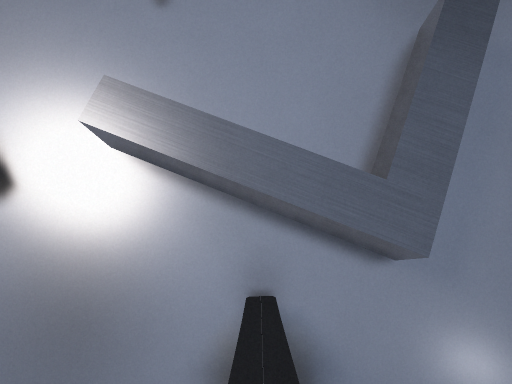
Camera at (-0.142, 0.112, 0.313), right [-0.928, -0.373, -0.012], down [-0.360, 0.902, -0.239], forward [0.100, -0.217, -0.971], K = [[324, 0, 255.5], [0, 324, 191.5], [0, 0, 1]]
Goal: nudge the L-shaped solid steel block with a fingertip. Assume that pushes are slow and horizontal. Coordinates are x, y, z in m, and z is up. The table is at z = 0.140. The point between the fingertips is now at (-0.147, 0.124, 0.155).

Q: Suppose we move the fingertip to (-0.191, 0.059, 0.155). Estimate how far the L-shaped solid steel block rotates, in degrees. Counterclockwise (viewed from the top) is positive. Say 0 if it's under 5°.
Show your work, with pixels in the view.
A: The push goes from (260, 299) to (392, 206).
In the view, it goes mostly right.
The center of mass is at (328, 140).
The push's line passes below the center of mass.
Pushing right, below the center of mass, turns it counterclockwise.
Answer: 12
